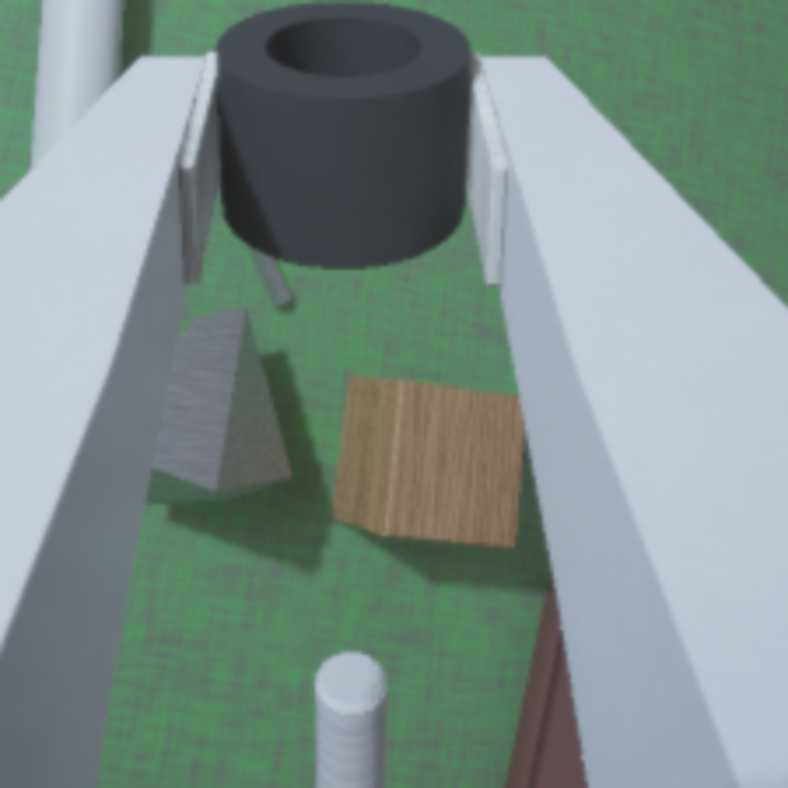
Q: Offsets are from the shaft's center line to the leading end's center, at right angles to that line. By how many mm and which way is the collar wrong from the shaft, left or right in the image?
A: 1.1 mm left

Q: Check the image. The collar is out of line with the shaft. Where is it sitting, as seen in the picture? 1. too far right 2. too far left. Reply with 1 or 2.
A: 2

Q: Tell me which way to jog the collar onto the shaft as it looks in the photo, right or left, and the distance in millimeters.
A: Right, 1.1 millimeters

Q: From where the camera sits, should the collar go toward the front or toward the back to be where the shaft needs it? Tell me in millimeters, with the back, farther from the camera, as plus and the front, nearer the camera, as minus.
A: +2.3 mm

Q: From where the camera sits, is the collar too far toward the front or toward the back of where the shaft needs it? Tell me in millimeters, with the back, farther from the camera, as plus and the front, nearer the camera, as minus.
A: -2.3 mm
